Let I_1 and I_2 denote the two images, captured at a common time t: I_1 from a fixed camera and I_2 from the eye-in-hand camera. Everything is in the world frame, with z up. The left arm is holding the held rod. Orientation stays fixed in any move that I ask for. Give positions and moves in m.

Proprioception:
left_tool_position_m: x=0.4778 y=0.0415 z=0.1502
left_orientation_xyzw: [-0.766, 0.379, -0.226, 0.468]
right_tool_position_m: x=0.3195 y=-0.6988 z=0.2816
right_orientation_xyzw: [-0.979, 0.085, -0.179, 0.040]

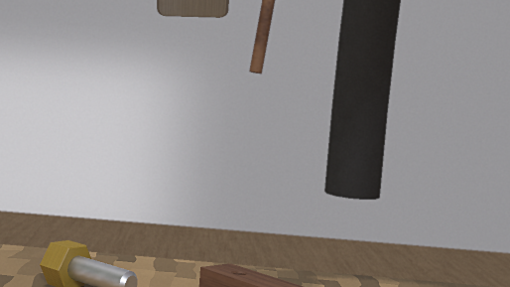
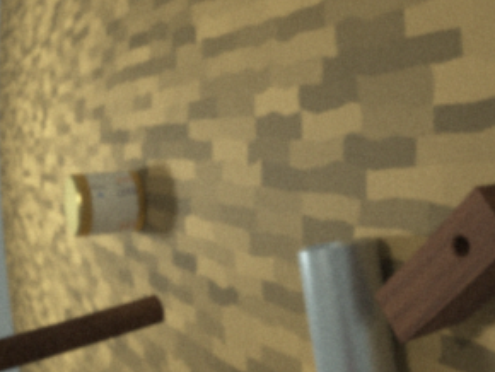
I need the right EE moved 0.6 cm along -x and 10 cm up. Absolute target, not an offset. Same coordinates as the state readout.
x=0.3135 y=-0.6988 z=0.3816
